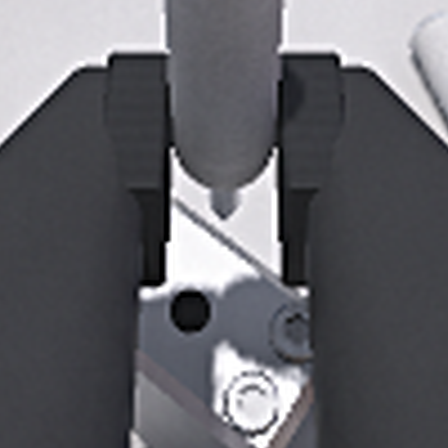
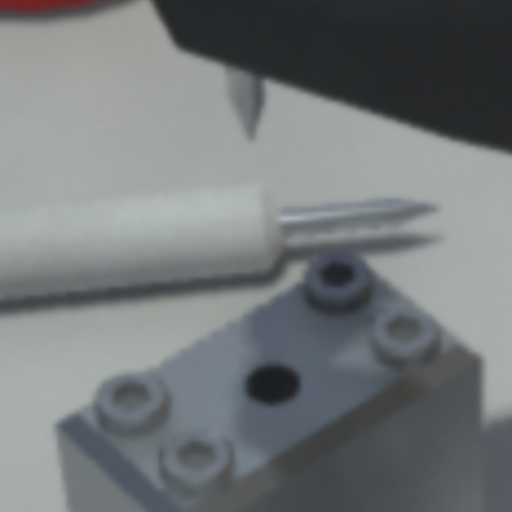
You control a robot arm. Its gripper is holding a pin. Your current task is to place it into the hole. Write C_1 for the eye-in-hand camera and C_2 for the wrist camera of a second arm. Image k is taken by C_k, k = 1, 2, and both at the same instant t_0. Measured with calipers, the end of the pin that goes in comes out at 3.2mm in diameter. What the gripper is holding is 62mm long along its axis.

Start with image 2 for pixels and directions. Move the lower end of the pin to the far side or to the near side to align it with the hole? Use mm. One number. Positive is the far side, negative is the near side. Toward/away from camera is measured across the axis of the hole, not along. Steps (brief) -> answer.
Image 2: tip at [251, 138], hole at [272, 384]
Image 1: tip at [224, 219], hole at [190, 311]
Let g be the gap along the axis, d the offset away from image 2's camera, and s the offset to the right in image 2
s ≈ -0.2 mm
In image 2 it looks 21.2 mm out along the axis: 0.7 g + 0.71 d = 21.2
In image 1 it looks 4.4 mm across the axis (right is positive): 0.97 d + 0.24 s = 4.4
Solving: g = 25.6 mm, d = 4.6 mm
Final answer: -4.6
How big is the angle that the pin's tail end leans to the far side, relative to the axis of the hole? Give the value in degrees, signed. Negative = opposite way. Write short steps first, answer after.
Tip at [251, 138]
10 mm back along its center line: [242, 47]
If it were straight, that would be at [244, 47]
The difference has a component of 0.2 px to the far side
At about 7.47 px/mm, that's 0.2 / 7.47 = 0.0 mm
Its tail end leans asin(0.0 / 10) = 0° that way
Final answer: 0
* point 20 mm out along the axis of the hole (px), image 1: [186, 253]
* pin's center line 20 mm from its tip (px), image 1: [224, 142]
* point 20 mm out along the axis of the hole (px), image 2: [260, 222]
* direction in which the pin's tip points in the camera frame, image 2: [0.01, 0.71, 0.70]
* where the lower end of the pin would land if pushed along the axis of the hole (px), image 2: [267, 349]
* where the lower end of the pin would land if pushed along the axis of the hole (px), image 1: [224, 296]
